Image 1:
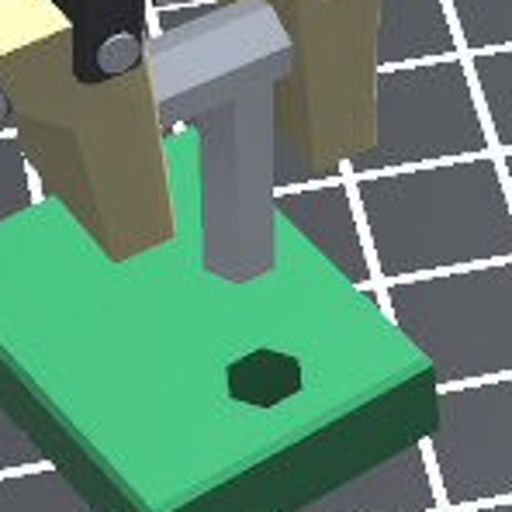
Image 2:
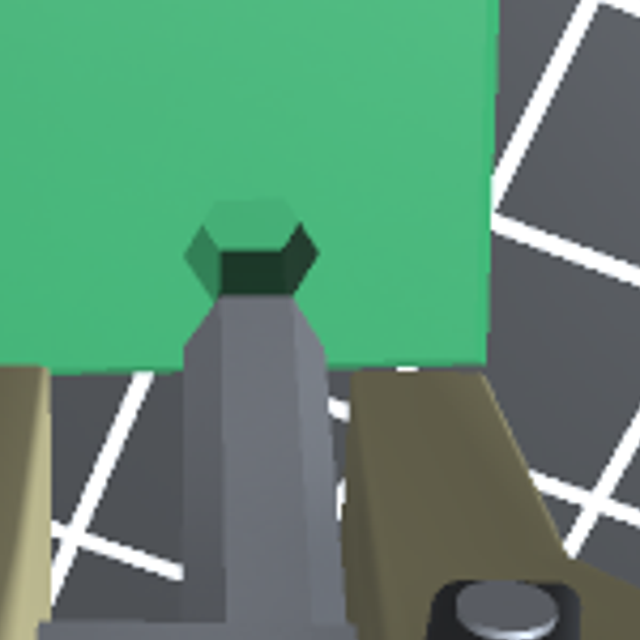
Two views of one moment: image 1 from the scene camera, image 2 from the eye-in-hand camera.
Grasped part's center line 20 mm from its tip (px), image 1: (236, 147)

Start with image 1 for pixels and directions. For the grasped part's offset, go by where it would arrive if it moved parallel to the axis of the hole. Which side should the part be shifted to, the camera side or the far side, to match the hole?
The camera side, 1.8 mm.
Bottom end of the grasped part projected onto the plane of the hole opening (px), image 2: (251, 230)
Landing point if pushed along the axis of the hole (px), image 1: (255, 368)
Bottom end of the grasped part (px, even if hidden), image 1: (238, 256)
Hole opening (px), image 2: (251, 254)
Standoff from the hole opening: 19.5 mm
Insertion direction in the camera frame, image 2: [0.07, -0.49, 0.87]
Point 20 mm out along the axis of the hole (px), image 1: (247, 263)
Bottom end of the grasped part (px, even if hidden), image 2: (253, 342)

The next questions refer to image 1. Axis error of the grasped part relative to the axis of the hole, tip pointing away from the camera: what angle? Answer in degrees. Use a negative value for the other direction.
7

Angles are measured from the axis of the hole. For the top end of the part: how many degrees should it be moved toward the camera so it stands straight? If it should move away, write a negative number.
-7°
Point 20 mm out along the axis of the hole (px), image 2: (253, 372)
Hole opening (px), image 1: (263, 377)
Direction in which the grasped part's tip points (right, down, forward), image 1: [-0.15, 0.57, 0.81]
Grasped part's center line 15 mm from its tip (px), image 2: (258, 476)

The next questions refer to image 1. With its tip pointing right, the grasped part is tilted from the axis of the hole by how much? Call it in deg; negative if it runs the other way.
-4

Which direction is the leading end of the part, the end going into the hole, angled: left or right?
left

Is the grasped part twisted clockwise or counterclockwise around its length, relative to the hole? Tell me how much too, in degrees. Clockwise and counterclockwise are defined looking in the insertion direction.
3° clockwise

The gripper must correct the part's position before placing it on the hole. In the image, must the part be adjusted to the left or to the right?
To the right

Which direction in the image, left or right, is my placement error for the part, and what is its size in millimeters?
Left, 0.8 mm
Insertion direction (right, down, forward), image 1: [-0.05, 0.66, 0.75]
